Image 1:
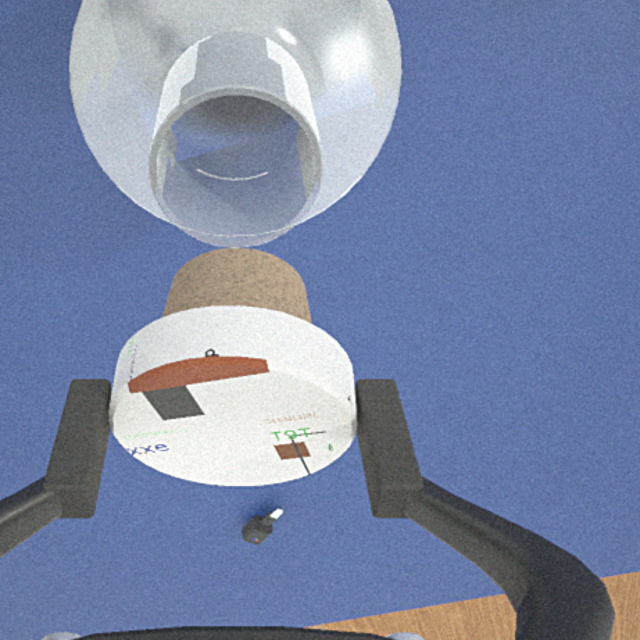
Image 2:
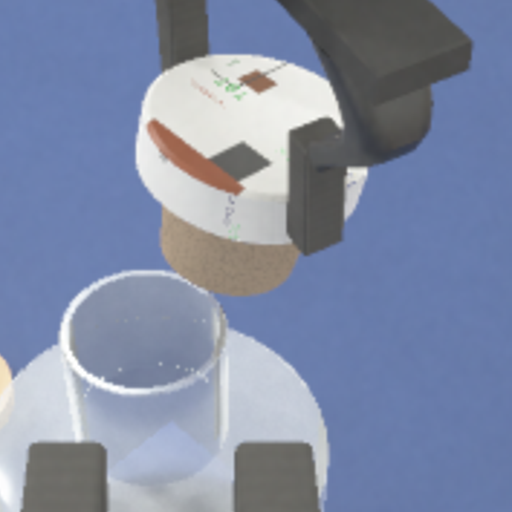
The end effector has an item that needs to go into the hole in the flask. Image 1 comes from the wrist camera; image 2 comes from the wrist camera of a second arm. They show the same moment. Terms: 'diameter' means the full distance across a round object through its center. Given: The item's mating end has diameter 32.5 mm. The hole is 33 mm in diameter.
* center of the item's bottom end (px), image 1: [238, 296]
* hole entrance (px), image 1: [235, 174]
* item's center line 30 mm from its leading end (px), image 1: [232, 416]
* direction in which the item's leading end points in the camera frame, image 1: [0.04, -0.80, 0.60]
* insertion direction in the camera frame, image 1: [0.00, -0.67, 0.74]
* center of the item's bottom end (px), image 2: [227, 248]
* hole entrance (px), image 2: [143, 329]
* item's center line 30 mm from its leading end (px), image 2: [256, 135]
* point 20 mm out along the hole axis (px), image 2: [137, 265]
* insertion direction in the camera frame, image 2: [0.04, 0.62, 0.79]
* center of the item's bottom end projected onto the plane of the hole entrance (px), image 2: [228, 293]
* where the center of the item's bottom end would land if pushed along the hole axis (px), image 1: [237, 259]
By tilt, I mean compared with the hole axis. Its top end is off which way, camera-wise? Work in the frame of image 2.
Away from the camera.
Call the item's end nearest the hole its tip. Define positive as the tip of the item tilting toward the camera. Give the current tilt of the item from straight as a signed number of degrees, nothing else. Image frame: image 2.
3
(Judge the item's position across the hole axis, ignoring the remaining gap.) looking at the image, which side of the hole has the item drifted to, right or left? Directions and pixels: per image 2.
right
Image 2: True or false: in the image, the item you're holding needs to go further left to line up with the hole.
True
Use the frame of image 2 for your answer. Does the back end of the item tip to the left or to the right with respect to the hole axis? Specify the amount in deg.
right, 11 deg
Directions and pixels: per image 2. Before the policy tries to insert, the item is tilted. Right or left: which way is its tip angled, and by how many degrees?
Left, 11 degrees
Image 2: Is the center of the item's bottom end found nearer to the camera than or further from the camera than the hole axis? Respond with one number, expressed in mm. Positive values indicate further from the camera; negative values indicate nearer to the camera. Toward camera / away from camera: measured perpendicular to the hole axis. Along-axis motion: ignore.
9.3
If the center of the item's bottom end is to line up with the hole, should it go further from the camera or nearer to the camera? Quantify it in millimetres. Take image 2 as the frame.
nearer, 9.3 mm
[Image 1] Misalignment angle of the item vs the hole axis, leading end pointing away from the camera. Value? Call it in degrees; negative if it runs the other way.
-11
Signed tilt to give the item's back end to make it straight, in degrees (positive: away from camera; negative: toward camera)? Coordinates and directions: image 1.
-11°
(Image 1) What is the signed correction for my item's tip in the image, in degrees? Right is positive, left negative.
-2°
